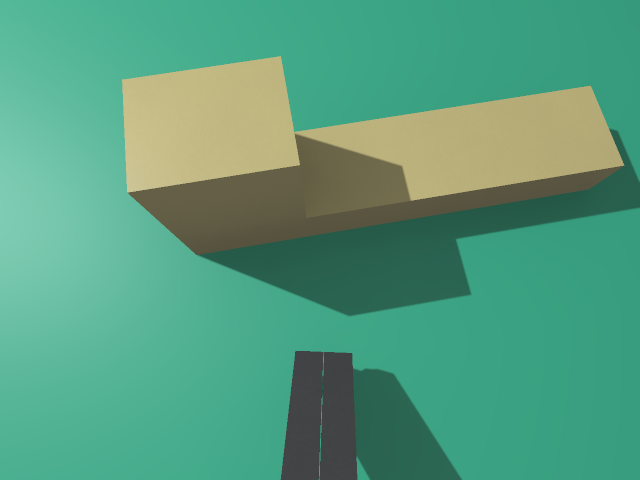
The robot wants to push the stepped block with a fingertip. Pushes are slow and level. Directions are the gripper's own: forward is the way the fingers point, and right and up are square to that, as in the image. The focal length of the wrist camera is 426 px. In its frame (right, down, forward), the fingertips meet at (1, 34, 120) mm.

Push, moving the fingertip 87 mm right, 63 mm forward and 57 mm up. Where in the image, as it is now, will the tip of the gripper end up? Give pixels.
(590, 109)

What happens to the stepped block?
It slides, and turns counterclockwise by about 15° (seen from above).
